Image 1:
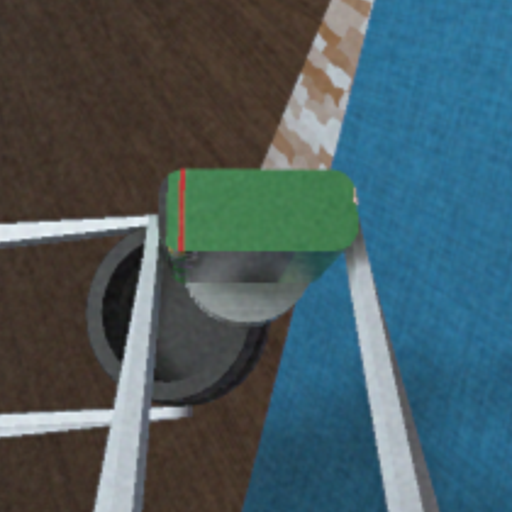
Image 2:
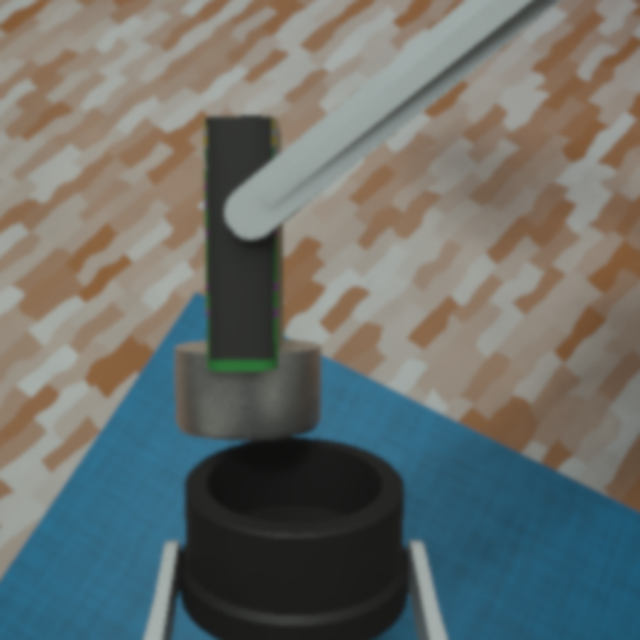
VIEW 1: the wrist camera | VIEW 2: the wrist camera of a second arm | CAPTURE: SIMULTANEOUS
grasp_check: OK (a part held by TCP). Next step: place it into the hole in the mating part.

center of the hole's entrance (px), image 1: (168, 307)
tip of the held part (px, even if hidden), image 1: (244, 260)
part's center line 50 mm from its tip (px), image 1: (254, 223)
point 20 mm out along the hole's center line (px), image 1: (147, 300)
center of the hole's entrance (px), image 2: (294, 480)
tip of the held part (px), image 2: (248, 425)
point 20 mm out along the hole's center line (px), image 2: (294, 382)
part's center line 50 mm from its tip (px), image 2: (246, 192)
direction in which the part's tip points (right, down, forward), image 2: [0.01, 1.00, 0.06]
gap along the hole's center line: 3.0 mm
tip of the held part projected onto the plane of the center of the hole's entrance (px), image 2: (249, 438)
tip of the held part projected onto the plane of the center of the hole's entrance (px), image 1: (246, 261)
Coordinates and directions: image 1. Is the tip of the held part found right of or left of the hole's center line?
right
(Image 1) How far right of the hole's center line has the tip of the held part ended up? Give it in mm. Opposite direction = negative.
19.7
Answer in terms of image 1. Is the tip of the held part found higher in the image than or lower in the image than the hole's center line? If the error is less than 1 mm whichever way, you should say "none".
higher
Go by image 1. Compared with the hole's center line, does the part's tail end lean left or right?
right
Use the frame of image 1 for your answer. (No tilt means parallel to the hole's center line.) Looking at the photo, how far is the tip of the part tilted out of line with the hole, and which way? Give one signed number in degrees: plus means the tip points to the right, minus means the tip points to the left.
-11°
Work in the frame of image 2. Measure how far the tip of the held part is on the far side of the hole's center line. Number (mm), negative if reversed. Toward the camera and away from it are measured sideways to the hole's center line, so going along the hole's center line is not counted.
20.3
